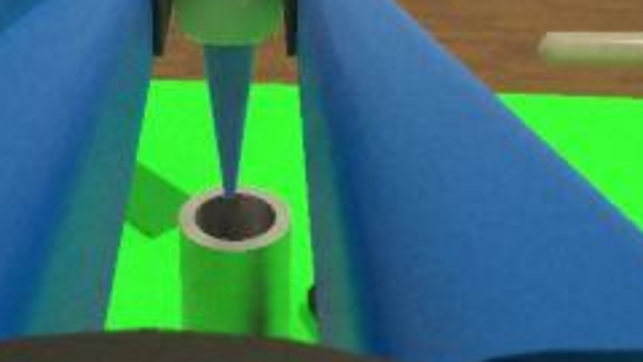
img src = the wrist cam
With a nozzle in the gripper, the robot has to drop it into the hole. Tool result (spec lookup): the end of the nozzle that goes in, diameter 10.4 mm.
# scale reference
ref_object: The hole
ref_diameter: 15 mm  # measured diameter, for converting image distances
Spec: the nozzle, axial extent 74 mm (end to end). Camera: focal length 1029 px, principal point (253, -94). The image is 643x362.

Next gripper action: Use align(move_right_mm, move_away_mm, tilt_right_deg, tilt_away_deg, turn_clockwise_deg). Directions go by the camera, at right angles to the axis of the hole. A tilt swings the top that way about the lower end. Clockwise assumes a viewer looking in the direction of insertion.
align(0.9, 0.3, 0, 0, 0)

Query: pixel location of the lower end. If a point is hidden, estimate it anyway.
(229, 196)

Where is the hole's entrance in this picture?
(235, 216)

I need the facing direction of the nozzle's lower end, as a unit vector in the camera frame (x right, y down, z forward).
[0.00, 0.96, 0.29]

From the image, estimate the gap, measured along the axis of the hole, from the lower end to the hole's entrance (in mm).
4 mm

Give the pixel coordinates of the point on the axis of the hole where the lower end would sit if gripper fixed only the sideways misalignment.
(235, 195)

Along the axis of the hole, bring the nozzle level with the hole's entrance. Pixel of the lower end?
(230, 217)
